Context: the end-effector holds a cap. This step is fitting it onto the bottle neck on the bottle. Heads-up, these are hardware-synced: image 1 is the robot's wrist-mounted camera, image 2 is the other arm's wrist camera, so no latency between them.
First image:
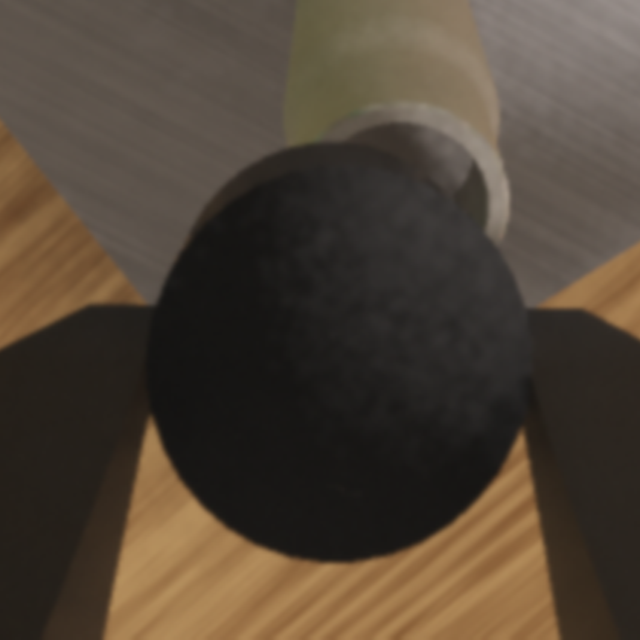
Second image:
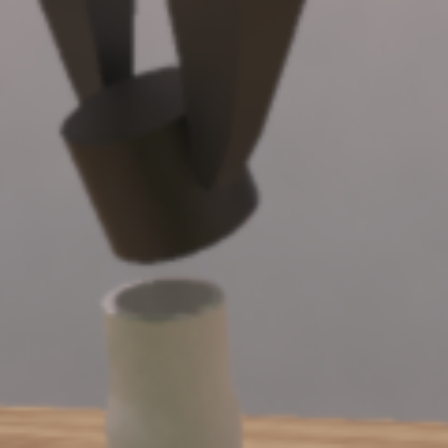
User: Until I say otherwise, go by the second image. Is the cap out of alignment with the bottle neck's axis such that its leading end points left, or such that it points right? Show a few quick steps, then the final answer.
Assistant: Leading end at (185, 221)
20 mm back along its center line: (141, 114)
If it were straight, that would be at (177, 102)
The difference has a component of 36.7 px left
At about 6.34 px/mm, that's 36.7 / 6.34 = 5.8 mm
Its rear end leans asin(5.8 / 20) = 17° that way, so its leading end points right
=> right
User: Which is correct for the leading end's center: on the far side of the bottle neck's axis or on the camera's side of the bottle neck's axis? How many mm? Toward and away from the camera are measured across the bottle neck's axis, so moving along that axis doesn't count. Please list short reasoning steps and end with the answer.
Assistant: The second image: leading end at (185, 221), bottle neck at (164, 297)
The first image: leading end at (330, 298), bottle neck at (399, 207)
Let g be the gap along the axis, d the offset away from the second image's camera, and s the offset to the right in the second image
s ≈ 4.4 mm
In the second image it looks 12.0 mm out along the axis: 0.93 g + 0.36 d = 12.0
In the first image it looks -6.4 mm across the axis (right is positive): 0.81 d - 0.59 s = -6.4
Solving: g = 14.7 mm, d = -4.7 mm
=> camera's side, 4.7 mm
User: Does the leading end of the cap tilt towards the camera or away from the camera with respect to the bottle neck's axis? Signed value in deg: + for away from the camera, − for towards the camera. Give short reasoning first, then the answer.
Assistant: If it were straight, the cap would be seen about 72° from end-on
It's seen about 65° from end-on
Its rear end leans 72 - 65 = 7° towards the camera, so its leading end points away from the camera
=> +7
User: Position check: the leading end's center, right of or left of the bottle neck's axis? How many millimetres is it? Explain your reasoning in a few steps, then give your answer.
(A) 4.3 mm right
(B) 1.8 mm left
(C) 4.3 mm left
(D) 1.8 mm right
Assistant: Leading end at (185, 221), bottle neck at (164, 297)
Gap along the axis ≈ 14.7 mm
Pushed straight on, it lands at (191, 305)
Its miss has a component of 26.0 px right
Scale that way ≈ 5.98 px/mm
Offset = 26.0 / 5.98 = 4.3 mm
=> A
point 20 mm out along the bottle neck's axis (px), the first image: (409, 317)
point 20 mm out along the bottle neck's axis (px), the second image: (156, 183)
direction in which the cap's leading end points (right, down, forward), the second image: [0.31, 0.81, 0.49]
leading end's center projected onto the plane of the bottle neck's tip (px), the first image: (332, 220)
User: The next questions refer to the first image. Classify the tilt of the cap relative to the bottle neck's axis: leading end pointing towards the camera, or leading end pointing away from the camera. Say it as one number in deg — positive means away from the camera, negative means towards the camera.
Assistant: +18
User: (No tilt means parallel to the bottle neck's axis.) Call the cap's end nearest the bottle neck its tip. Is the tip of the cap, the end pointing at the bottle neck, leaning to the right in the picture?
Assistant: No
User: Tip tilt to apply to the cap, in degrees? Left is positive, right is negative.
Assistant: -3°
